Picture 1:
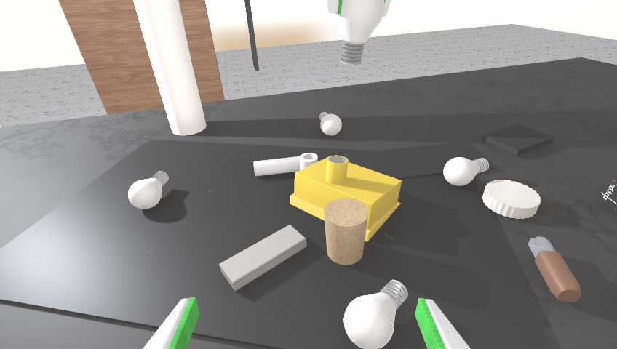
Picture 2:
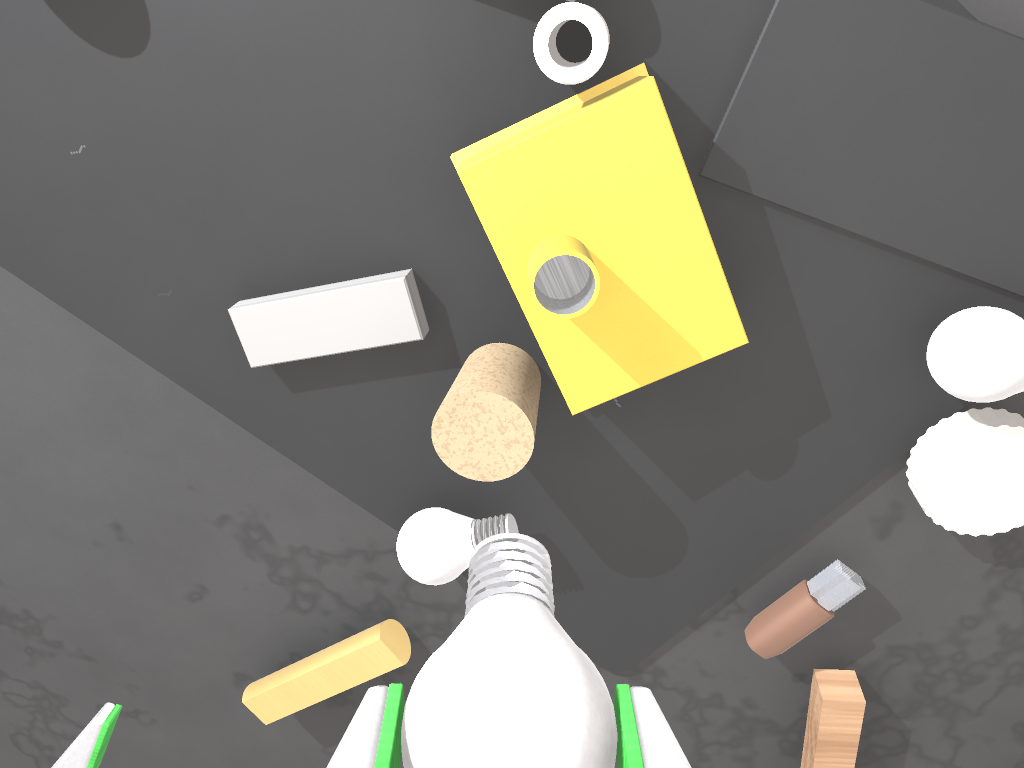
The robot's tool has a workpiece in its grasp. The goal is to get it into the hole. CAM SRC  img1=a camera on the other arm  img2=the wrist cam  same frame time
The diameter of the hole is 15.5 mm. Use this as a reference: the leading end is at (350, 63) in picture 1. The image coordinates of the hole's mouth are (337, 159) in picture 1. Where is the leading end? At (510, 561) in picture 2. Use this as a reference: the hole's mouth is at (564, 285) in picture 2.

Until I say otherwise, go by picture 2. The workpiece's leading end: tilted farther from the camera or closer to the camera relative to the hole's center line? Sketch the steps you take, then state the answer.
Leading end at (510, 561)
30 mm back along its center line: (509, 725)
If it were straight, that would be at (510, 701)
The difference has a component of 25.5 px farther from the camera
At about 5.77 px/mm, that's 25.5 / 5.77 = 4.4 mm
Its back end leans asin(4.4 / 30) = 8° that way, so its leading end points closer to the camera
=> closer
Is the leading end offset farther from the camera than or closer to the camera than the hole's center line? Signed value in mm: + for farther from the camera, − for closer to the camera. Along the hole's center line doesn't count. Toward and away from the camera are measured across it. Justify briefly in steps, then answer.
Picture 2: leading end at (510, 561), hole at (564, 285)
Picture 1: leading end at (350, 63), hole at (337, 159)
Let g be the gap along the axis, d the offset away from picture 2's camera, and s the offset to the right in picture 2
s ≈ -16.7 mm
In picture 2 it looks 41.8 mm out along the axis: 0.27 g + 0.95 d + 0.15 s = 41.8
In picture 1 it looks 62.7 mm out along the axis: 0.92 g - 0.31 d + 0.25 s = 62.7
Solving: g = 80.7 mm, d = 23.7 mm
=> +23.7
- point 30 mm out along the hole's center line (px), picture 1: (340, 125)
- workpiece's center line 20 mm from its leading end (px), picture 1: (356, 29)
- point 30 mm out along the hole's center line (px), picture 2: (574, 321)
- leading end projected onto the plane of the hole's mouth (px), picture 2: (509, 377)
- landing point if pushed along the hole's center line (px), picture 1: (339, 174)
